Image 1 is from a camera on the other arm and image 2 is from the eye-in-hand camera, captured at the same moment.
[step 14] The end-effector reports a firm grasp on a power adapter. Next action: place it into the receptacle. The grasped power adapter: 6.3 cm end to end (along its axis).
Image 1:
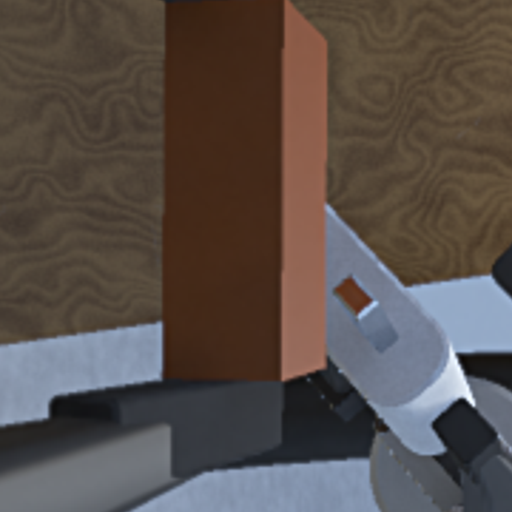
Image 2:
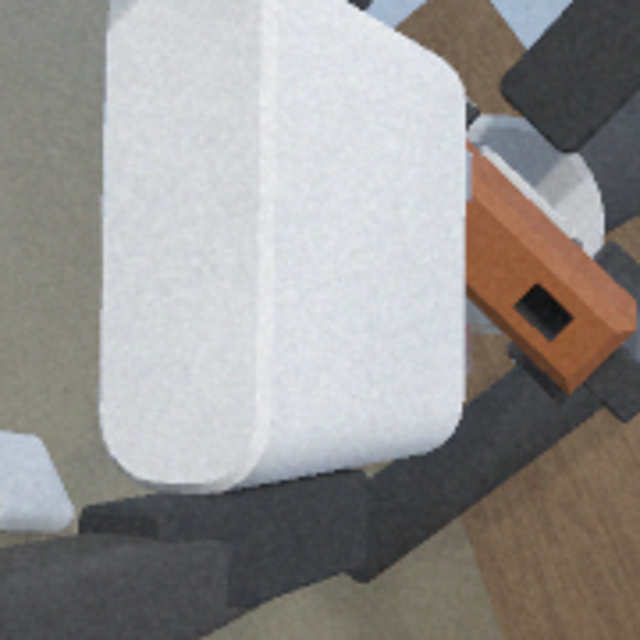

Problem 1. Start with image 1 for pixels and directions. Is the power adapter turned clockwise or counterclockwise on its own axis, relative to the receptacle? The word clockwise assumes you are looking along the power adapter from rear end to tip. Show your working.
Across its tip, its midline runs from (296, 252) to (317, 234)
Matched to the receptacle, that would run from (294, 243) to (320, 243)
So it's rolled about 44° clockwise
Answer: Clockwise
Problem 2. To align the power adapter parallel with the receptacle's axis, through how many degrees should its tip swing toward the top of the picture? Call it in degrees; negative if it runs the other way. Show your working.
Tip at (307, 243)
50 mm back along its center line: (372, 340)
If it were straight, that would be at (373, 256)
The difference has a component of 82.0 px toward the bottom of the picture
At about 5.15 px/mm, that's 82.0 / 5.15 = 15.9 mm
Its rear end leans asin(15.9 / 50) = 19° that way, so its tip points toward the top of the picture
Answer: -19
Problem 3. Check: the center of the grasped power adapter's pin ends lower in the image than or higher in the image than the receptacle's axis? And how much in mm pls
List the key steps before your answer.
Tip at (307, 243), receptacle at (277, 216)
Gap along the axis ≈ 15.5 mm
Pushed straight in, it lands at (276, 237)
Its miss has a component of 20.6 px toward the bottom of the picture
Scale that way ≈ 7.65 px/mm
Offset = 20.6 / 7.65 = 2.7 mm
Answer: 2.7 mm lower
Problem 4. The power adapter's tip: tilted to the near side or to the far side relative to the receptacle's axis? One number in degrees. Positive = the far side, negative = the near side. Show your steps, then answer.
Tip at (307, 243)
50 mm back along its center line: (372, 340)
If it were straight, that would be at (373, 256)
The difference has a component of 20.2 px to the near side
At about 5.07 px/mm, that's 20.2 / 5.07 = 4.0 mm
Its rear end leans asin(4.0 / 50) = 5° that way, so its tip points to the far side
Answer: +5
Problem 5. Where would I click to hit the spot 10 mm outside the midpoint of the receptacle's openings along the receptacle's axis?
(297, 222)
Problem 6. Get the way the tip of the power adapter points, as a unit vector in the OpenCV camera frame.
[-0.18, -0.35, -0.92]
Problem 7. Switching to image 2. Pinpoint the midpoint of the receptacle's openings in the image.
(487, 258)
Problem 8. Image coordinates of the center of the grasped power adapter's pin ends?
(457, 264)
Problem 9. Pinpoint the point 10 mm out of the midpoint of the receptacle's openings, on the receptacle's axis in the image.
(478, 270)
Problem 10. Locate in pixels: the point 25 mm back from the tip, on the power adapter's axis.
(376, 248)
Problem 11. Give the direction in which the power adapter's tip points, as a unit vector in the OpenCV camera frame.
[0.37, 0.04, 0.93]
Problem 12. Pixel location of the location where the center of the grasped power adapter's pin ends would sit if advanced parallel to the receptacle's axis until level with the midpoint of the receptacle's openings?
(472, 244)
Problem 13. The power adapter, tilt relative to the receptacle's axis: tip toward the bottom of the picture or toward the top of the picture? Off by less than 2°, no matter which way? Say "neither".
Down
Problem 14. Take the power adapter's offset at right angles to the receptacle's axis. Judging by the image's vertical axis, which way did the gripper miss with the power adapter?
Up
